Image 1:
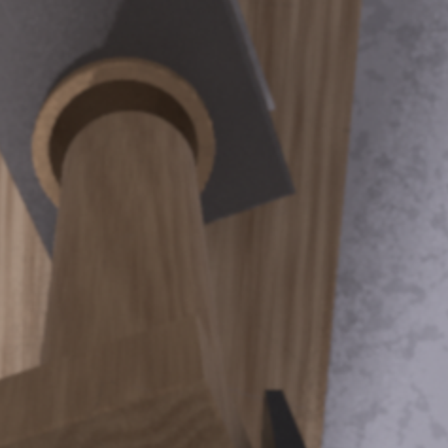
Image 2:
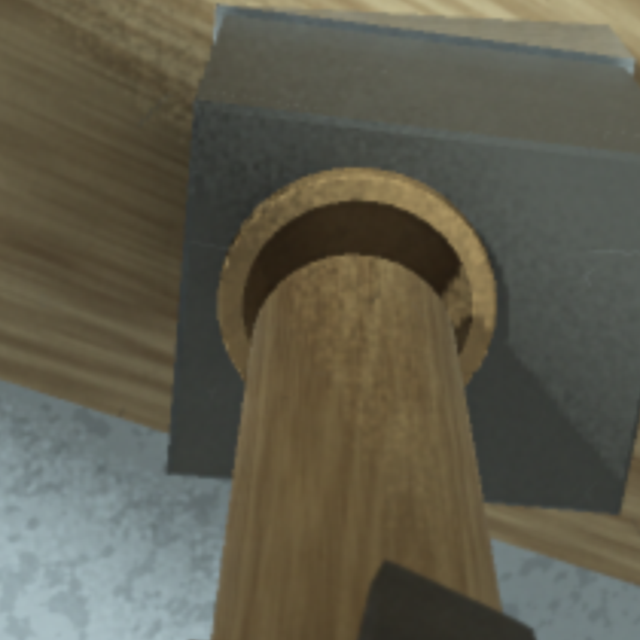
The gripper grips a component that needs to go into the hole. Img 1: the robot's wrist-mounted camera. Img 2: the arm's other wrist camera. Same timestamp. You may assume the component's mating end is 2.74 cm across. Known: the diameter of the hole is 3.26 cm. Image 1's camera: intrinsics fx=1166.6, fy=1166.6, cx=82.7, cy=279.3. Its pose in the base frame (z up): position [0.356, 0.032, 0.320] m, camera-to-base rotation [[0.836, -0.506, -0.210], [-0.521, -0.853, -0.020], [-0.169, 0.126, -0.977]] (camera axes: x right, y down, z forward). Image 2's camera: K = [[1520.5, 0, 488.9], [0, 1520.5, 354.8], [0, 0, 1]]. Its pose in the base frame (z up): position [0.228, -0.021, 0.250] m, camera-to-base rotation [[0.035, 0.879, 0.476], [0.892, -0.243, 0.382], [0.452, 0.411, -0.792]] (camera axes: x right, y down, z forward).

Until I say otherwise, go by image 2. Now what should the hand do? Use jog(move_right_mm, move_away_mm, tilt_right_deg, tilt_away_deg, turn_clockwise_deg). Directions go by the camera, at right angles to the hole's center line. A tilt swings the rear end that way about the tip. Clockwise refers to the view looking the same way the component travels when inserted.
jog(0.7, -1.0, 0, 0, 0)
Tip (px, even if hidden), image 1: (129, 170)
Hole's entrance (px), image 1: (123, 151)
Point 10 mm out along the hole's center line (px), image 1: (123, 169)
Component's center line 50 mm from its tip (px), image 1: (130, 283)
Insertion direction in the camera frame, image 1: [0.03, -0.47, 0.88]
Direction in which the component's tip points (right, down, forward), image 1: [0.03, -0.47, 0.88]
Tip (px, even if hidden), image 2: (354, 344)
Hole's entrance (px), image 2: (358, 309)
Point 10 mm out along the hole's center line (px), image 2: (359, 337)
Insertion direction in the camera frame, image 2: [-0.09, -0.40, 0.91]
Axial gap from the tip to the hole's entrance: 10 mm
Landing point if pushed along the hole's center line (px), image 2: (353, 316)
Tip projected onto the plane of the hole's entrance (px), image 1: (128, 152)
